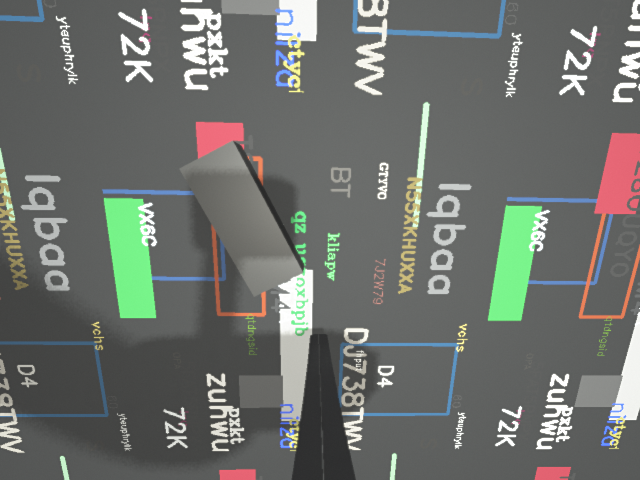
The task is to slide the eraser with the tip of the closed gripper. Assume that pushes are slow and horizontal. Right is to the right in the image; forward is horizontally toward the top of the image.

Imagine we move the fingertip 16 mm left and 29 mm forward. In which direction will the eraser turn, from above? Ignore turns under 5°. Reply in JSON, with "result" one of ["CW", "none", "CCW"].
{"result": "none"}
